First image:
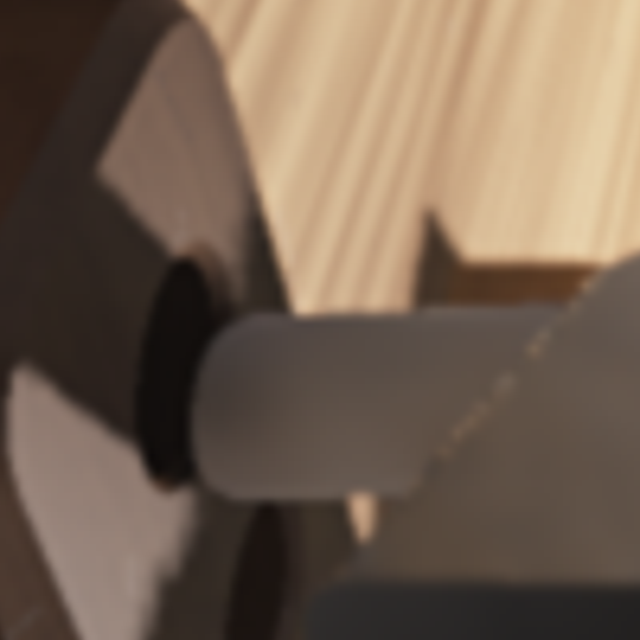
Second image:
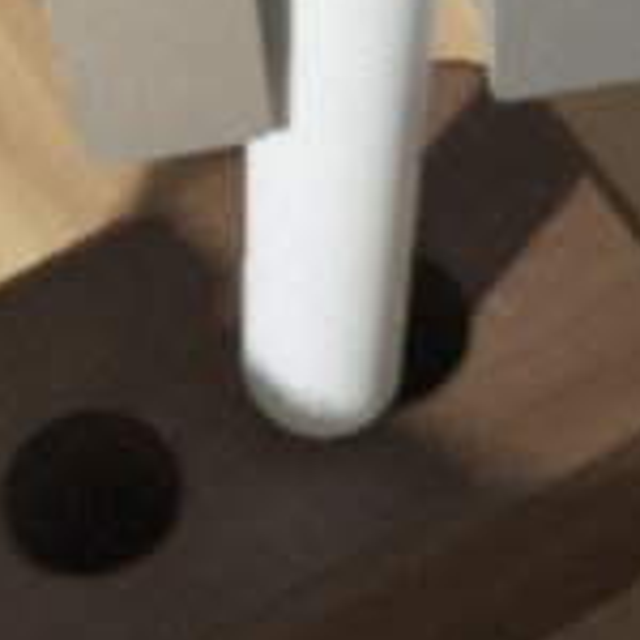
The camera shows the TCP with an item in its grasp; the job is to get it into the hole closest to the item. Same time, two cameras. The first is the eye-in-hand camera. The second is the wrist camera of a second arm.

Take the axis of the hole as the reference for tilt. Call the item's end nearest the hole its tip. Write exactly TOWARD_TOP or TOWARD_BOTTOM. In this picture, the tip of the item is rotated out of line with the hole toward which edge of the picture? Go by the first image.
TOWARD_BOTTOM
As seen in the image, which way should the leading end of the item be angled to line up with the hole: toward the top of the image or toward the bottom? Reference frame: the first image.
top
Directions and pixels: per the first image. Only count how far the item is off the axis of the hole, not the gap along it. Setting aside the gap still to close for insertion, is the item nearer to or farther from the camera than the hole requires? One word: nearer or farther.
farther
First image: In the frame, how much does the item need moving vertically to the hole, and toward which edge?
1.9 mm, toward the top edge
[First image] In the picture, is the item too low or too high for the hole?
It's too low in the picture.
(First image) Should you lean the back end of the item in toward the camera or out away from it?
away
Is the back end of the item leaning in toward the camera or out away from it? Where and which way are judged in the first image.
toward
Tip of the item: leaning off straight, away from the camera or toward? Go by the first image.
Away
